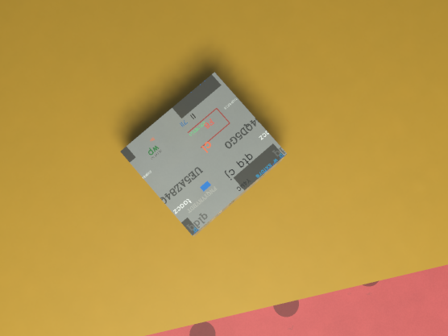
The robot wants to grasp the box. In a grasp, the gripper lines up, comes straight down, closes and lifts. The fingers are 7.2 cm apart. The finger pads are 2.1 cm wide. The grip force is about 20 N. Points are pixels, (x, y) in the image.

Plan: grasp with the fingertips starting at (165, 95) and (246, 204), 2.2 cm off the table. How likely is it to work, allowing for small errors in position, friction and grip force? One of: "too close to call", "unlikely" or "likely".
likely
